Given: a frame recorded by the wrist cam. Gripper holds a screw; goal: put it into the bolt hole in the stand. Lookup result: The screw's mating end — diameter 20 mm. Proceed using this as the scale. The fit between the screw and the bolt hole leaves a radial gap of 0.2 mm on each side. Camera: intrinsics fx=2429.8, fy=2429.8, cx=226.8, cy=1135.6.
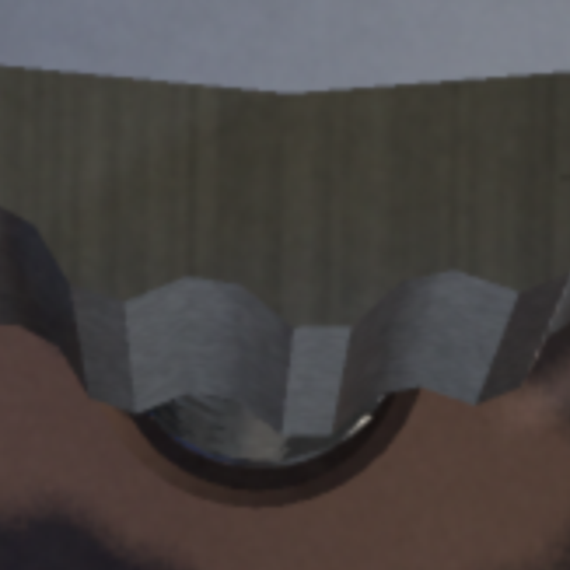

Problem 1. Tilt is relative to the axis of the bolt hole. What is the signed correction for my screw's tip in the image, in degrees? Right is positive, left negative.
2°
